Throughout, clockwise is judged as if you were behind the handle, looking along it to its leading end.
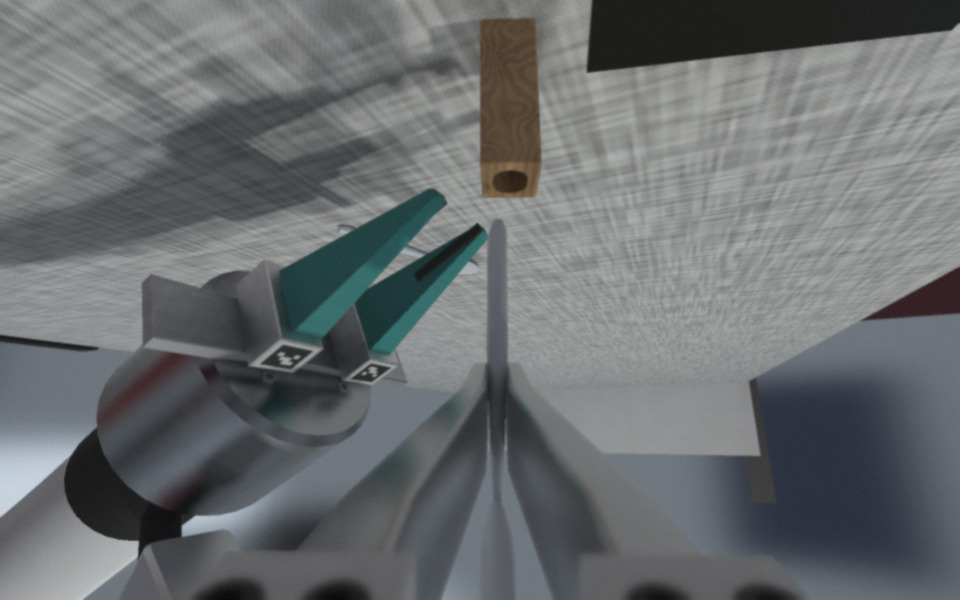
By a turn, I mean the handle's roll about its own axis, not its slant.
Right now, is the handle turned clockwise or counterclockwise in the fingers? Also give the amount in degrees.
16° clockwise
